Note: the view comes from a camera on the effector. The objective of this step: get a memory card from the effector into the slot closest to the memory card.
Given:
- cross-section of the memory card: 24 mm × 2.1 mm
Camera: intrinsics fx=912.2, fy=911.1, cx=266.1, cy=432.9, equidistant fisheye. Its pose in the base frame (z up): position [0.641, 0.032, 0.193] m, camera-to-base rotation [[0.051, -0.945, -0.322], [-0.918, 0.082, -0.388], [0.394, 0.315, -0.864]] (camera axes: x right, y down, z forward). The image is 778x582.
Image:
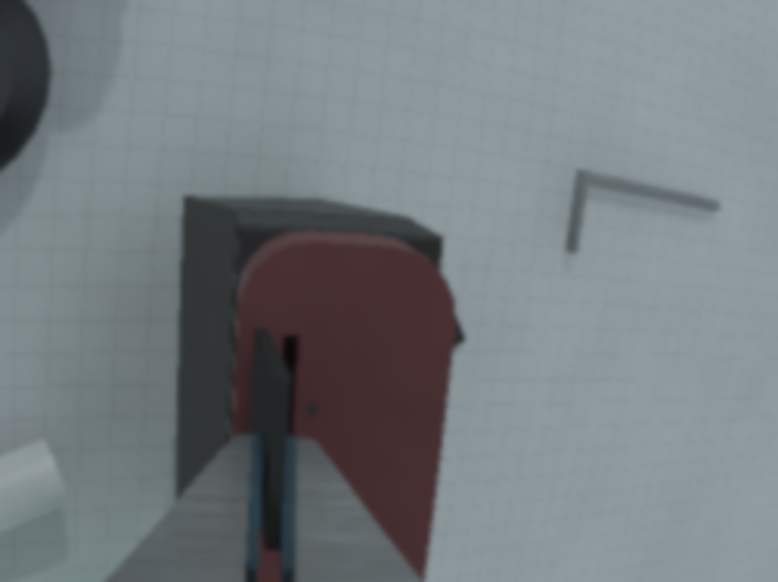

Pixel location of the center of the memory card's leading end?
[257, 400]
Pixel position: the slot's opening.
[286, 408]
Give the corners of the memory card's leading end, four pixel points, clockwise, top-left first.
[254, 328], [267, 328], [260, 470], [248, 470]
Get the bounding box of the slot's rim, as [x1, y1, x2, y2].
[275, 335, 298, 477]
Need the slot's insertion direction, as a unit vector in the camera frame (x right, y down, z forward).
[-0.03, -0.32, 0.95]
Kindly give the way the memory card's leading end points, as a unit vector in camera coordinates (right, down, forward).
[-0.09, -0.30, 0.95]
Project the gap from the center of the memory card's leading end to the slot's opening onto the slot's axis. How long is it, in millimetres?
0.5 mm
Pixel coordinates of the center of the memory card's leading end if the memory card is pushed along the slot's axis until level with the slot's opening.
[257, 399]
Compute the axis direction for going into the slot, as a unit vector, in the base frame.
[0.00, -0.36, -0.93]
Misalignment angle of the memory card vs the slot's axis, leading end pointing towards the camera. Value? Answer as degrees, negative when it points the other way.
-1
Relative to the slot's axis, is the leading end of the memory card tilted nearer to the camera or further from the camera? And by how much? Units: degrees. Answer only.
1° further
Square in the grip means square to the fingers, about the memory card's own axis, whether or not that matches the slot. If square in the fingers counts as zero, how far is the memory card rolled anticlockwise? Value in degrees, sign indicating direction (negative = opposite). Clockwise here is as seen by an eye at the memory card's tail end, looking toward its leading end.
0
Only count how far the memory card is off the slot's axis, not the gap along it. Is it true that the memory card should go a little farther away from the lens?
Yes
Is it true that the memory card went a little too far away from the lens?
No
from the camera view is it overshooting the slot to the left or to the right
to the left
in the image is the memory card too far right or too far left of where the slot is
too far left
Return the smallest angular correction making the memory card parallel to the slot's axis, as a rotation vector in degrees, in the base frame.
[-3, -1, 1]
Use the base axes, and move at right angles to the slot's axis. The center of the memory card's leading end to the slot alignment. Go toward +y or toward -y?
-y
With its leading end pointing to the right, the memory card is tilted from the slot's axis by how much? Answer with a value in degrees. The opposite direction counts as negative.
-3
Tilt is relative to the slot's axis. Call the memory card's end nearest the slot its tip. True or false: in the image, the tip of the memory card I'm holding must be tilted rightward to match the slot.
True
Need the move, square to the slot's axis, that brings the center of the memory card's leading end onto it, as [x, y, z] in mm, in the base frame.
[-1.3, -4.5, 1.7]
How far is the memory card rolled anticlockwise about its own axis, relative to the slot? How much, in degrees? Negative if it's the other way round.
0
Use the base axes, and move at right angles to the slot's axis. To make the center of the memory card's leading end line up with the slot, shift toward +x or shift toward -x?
-x
